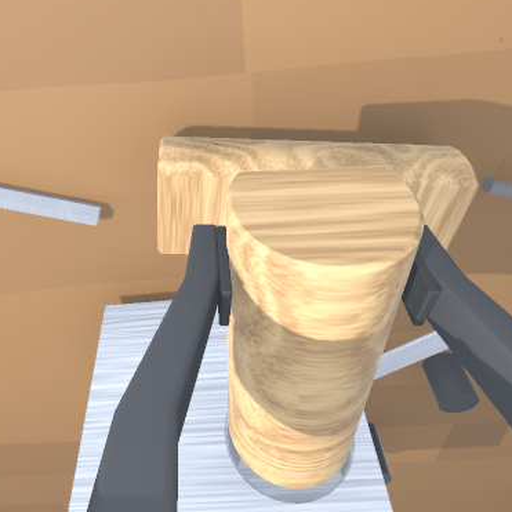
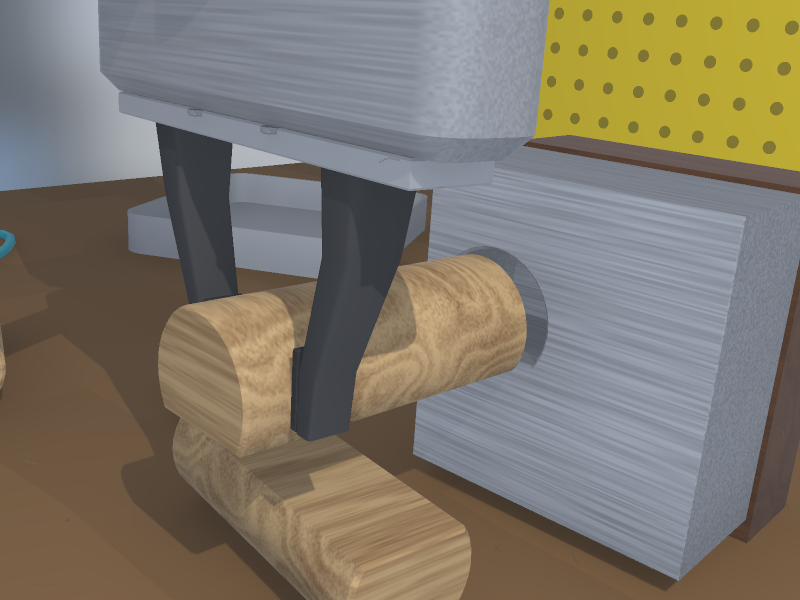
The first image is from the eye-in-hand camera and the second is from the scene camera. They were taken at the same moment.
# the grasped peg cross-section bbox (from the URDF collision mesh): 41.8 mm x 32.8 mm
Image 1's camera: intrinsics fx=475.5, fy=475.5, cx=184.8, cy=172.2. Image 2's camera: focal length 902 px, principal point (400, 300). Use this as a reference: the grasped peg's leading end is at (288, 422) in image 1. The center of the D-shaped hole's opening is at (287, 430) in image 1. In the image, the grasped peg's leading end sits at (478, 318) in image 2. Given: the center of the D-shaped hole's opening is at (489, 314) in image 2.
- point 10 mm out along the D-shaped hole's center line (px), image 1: (287, 416)
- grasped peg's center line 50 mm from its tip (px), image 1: (300, 337)
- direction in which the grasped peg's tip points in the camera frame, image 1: [0.06, 0.80, 0.60]
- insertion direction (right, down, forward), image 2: [0.67, -0.19, 0.72]
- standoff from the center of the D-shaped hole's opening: 6 mm
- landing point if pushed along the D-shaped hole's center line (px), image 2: (488, 314)
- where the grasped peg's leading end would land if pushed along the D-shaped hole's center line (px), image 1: (288, 430)

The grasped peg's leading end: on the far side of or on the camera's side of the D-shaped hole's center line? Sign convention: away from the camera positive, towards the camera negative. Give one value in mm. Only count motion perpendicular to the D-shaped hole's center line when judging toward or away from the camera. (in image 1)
0

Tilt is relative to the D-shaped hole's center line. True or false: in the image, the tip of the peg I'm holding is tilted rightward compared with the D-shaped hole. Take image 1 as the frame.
False

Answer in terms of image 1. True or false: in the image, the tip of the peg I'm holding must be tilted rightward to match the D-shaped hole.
True

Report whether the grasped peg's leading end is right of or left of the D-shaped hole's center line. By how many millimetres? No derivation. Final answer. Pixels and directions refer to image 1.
0 mm
